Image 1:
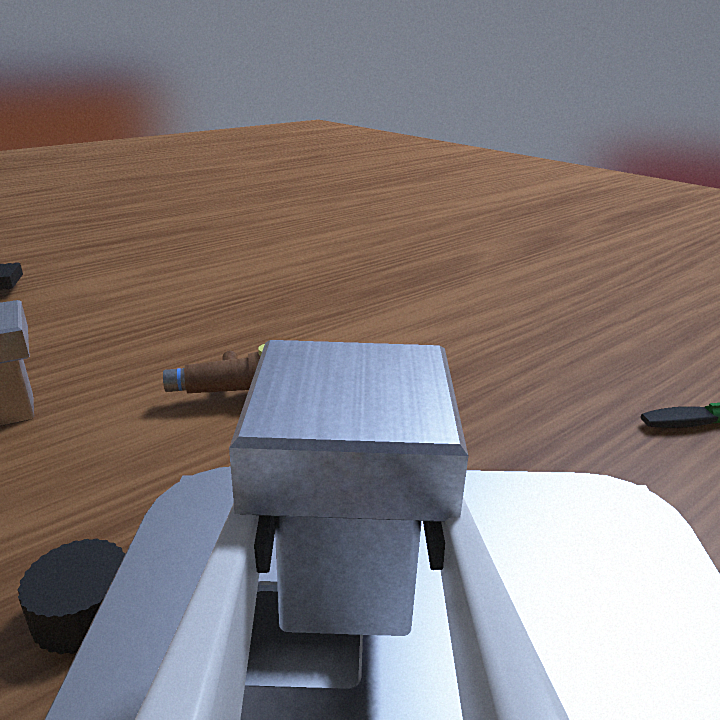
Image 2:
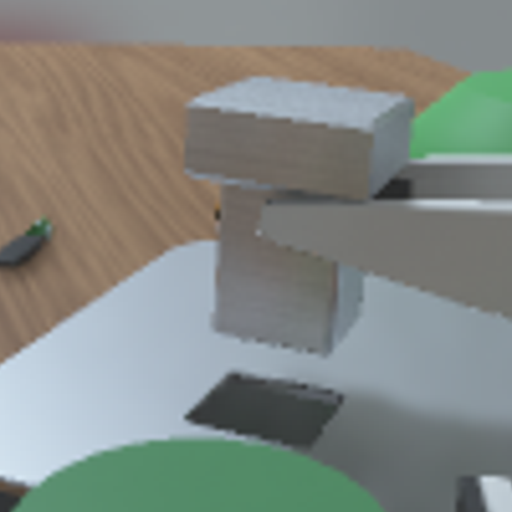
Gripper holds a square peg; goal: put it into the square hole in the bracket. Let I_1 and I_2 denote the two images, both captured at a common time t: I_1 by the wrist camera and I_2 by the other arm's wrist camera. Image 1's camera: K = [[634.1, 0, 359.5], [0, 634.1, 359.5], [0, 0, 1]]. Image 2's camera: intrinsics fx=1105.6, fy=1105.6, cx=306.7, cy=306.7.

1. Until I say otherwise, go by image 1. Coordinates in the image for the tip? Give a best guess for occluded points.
[347, 584]
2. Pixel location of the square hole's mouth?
[300, 630]
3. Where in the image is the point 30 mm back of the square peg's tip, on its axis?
[351, 436]
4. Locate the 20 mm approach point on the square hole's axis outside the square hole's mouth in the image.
[295, 545]
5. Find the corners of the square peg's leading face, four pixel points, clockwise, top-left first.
[295, 540], [403, 543], [408, 635], [281, 631]
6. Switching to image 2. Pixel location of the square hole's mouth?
[267, 407]
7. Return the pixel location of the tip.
[288, 324]
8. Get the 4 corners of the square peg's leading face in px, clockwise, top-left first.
[213, 333], [253, 297], [359, 317], [328, 356]
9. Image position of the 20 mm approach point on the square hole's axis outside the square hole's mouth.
[275, 295]
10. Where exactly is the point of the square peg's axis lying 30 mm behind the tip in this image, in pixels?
[303, 150]
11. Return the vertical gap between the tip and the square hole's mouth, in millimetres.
11.7 mm
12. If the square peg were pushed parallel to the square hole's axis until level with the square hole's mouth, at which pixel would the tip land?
[283, 387]
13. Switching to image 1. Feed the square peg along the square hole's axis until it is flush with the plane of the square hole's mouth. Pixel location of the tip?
[348, 631]
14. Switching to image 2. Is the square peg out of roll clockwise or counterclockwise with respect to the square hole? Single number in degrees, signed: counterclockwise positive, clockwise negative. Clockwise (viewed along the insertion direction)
1
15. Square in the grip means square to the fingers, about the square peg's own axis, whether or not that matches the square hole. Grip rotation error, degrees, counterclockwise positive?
-2°
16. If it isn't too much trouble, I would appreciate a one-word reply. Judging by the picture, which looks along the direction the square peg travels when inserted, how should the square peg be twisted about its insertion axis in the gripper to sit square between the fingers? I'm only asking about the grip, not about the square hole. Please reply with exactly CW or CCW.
CCW
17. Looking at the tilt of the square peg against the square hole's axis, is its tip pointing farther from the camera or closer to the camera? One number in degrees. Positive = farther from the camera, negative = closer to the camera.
-1
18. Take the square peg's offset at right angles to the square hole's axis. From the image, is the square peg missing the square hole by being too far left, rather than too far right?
No
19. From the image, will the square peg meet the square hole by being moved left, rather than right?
Yes
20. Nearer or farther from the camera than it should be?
farther
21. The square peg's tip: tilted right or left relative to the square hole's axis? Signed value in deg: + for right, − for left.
0
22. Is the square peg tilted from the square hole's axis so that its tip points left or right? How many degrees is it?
0°
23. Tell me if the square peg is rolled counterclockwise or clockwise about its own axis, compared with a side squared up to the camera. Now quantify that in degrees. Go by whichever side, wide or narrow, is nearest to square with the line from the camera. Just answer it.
clockwise, 16°
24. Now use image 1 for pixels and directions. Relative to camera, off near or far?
Near
